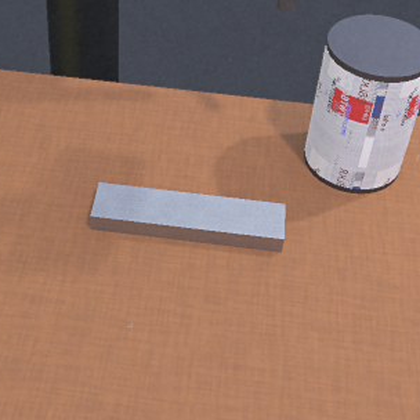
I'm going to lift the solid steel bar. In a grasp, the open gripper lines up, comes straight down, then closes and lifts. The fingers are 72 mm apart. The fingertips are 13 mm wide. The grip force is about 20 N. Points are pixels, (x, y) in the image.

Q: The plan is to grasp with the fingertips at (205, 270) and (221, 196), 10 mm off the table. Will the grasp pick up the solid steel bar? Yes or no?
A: Yes
